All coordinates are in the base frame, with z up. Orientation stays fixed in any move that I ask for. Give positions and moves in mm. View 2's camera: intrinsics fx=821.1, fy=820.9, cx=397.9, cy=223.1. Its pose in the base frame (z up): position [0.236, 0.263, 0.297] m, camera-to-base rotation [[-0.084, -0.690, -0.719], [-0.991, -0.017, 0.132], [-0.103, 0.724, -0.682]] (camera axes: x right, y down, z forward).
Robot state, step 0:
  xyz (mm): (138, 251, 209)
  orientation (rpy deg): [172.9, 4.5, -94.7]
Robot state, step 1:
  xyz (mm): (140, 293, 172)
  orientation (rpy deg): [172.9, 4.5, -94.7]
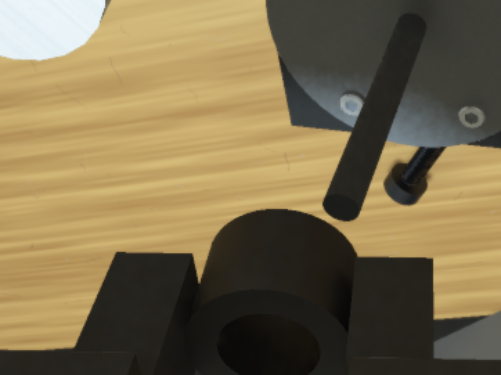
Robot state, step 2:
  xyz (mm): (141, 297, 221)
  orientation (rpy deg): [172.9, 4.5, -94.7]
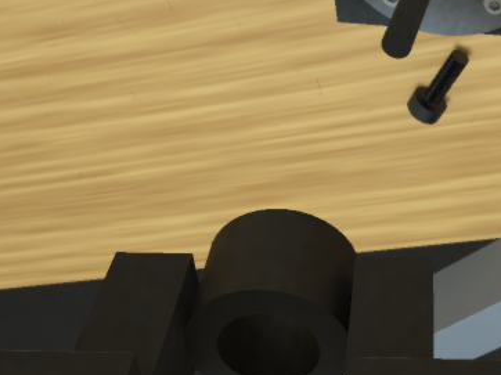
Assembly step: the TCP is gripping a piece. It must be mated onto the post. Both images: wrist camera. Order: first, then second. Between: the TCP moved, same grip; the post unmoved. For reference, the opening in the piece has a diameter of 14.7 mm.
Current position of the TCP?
(141, 297, 221)
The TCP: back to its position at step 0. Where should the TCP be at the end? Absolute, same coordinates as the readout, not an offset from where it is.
(138, 251, 209)
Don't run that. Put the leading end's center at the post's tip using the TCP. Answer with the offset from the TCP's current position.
(-1, -11, -63)
